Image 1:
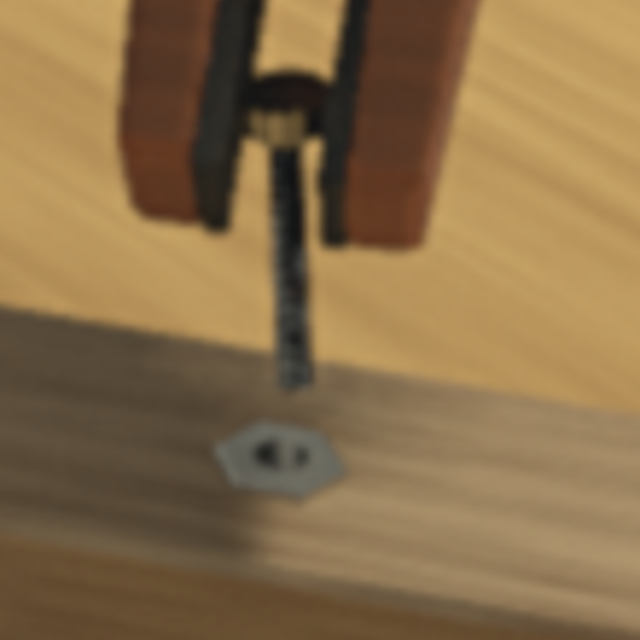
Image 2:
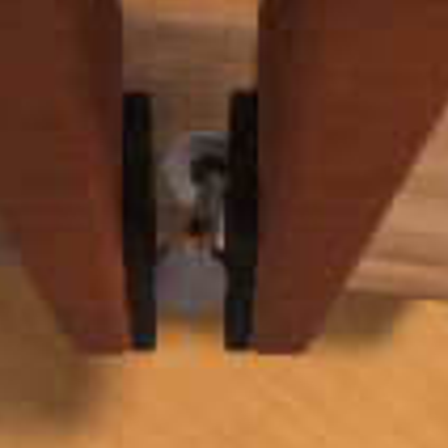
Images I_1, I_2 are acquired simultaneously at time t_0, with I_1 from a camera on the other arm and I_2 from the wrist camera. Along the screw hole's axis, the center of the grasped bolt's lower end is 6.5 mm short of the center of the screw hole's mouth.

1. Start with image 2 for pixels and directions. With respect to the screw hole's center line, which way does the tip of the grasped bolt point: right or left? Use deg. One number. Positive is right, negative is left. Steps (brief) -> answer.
Tip at (214, 186)
20 mm back along its center line: (194, 259)
If it were straight, that would be at (217, 248)
The difference has a component of 23.2 px left
At about 10.72 px/mm, that's 23.2 / 10.72 = 2.2 mm
Its tail end leans asin(2.2 / 20) = 6° that way, so its tip points right
So: 6

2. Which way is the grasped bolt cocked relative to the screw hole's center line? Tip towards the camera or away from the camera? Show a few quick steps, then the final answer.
If it were straight, the grasped bolt would be seen about 17° from end-on
It's seen about 21° from end-on
Its tail end leans 21 - 17 = 4° away from the camera, so its tip points towards the camera
So: Towards
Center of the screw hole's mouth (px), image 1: (280, 455)
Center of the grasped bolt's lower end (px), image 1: (295, 383)
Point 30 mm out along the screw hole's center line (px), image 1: (313, 106)
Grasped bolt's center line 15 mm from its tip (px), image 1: (288, 214)
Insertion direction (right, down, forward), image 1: [-0.04, 0.82, 0.57]
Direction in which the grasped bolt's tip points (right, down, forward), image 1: [0.07, 0.79, 0.60]
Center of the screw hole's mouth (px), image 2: (208, 171)
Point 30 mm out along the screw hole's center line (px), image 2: (212, 262)
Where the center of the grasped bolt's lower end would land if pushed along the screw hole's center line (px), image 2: (213, 170)
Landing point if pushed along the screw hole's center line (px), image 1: (288, 455)
